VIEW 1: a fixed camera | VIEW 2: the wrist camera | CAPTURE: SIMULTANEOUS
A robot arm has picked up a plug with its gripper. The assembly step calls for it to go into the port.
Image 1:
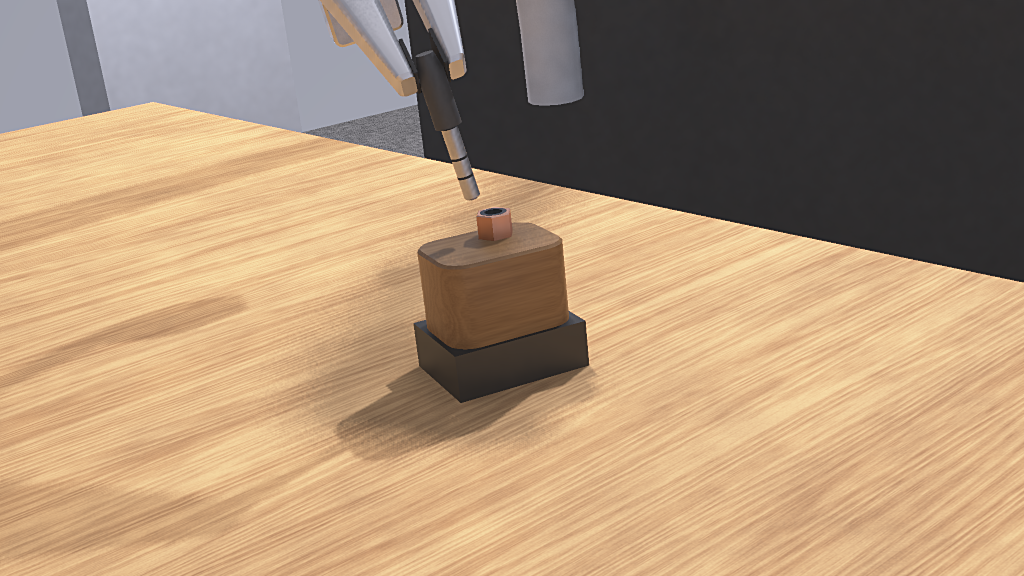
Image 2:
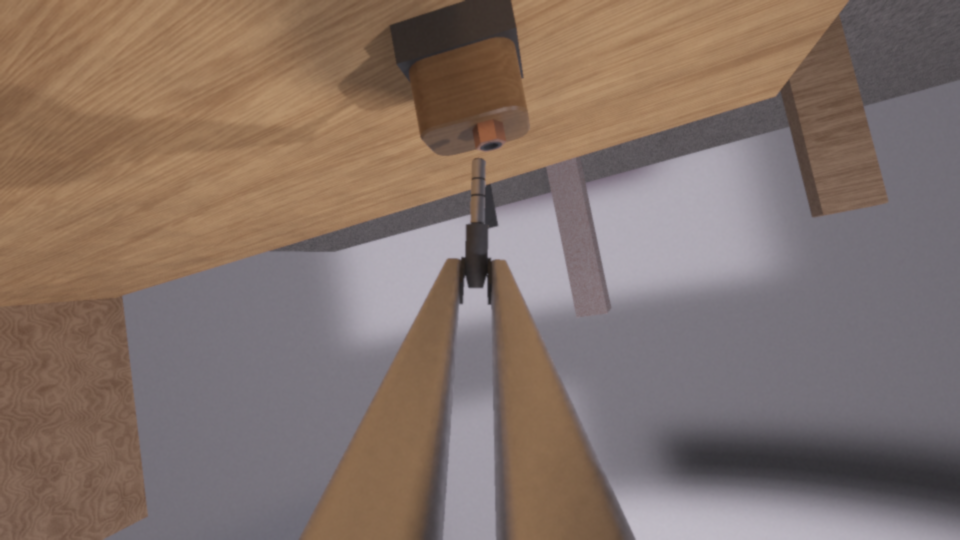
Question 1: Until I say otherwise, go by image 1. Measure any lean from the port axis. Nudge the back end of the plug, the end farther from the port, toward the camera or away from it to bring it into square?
Away from it

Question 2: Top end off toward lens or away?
toward

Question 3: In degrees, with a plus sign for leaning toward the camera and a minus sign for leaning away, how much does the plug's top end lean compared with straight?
+3°

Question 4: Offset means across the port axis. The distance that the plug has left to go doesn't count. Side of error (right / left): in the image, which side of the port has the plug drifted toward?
Left

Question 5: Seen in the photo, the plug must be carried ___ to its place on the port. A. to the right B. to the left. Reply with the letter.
A

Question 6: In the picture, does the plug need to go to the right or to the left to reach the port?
It needs to go to the right.

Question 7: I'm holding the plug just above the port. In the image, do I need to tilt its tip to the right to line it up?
No

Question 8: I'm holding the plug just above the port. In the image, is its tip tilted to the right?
Yes

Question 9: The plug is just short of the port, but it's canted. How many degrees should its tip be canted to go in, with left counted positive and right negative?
+12°
